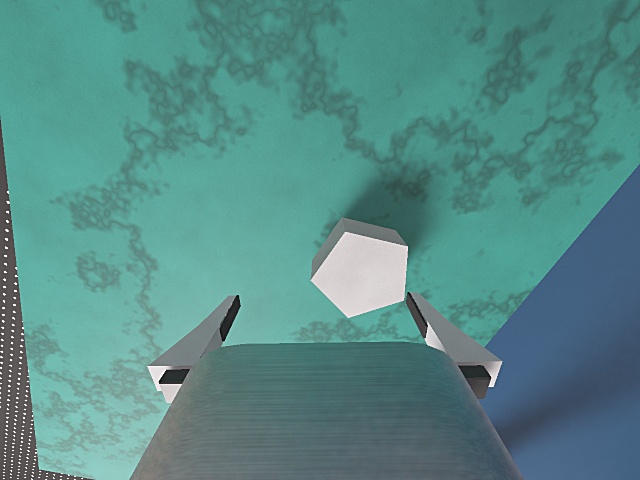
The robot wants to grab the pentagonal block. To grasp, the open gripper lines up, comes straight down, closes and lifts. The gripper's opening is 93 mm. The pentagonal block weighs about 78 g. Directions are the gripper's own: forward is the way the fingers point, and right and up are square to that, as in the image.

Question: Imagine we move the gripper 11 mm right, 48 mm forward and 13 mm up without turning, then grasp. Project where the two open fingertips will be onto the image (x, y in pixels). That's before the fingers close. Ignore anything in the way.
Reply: [272, 244] and [403, 241]

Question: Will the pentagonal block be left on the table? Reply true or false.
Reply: false

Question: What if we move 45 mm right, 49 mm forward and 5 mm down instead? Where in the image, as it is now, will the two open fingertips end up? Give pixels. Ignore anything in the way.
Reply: [320, 264] and [445, 261]

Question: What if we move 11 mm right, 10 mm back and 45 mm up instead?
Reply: [242, 231] and [448, 227]

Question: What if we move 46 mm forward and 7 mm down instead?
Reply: [260, 270] and [386, 268]

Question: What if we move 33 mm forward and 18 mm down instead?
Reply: [257, 292] and [389, 290]

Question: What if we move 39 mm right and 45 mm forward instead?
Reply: [311, 261] and [440, 258]

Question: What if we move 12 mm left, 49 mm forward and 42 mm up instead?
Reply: [235, 205] and [373, 202]

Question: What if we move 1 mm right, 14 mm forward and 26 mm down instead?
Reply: [253, 319] and [395, 317]

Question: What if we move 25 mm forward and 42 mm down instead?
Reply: [258, 327] and [388, 325]
